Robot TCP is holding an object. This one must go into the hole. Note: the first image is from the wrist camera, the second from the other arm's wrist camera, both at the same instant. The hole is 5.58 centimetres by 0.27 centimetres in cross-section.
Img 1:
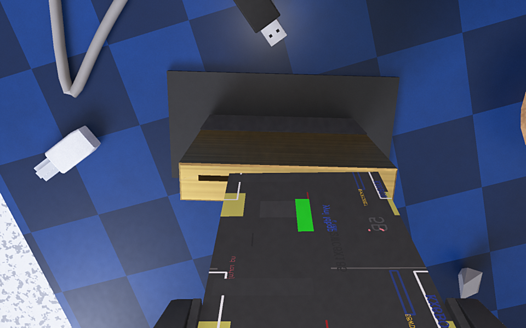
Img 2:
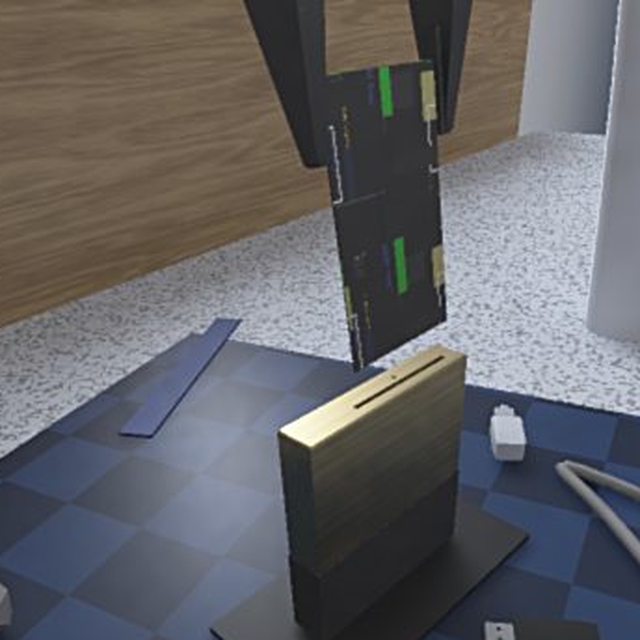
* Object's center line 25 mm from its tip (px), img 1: [308, 210]
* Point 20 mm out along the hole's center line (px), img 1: [262, 197]
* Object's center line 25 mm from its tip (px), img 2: [397, 274]
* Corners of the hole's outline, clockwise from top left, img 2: [351, 407], [441, 355], [446, 357], [357, 409]
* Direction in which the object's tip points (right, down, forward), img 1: [0.02, -0.45, 0.89]
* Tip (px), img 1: [303, 173]
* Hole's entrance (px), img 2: [401, 380]
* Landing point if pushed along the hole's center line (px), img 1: [298, 153]
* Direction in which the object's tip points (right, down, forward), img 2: [0.15, 0.87, 0.47]
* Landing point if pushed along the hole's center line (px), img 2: [402, 405]
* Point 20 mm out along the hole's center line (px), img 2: [402, 334]
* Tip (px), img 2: [403, 345]
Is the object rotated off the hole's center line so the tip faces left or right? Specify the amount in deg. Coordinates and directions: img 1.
1° right
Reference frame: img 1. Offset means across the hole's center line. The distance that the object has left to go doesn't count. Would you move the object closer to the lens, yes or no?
No
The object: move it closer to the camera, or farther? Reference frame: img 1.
Farther
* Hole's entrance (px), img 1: [263, 179]
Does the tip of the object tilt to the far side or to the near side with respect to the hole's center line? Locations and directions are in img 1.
Near side
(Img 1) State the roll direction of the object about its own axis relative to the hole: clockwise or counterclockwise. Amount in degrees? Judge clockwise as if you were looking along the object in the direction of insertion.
3° counterclockwise
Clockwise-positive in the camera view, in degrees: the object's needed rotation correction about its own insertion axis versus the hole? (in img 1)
3°
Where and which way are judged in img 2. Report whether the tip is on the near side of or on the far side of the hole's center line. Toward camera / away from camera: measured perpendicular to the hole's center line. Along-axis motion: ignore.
Near side
